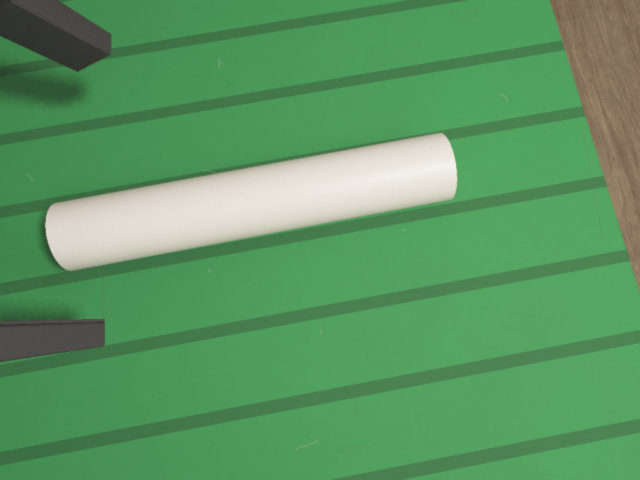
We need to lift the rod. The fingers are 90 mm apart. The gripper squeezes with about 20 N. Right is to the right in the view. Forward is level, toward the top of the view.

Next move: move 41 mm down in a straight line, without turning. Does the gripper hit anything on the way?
No
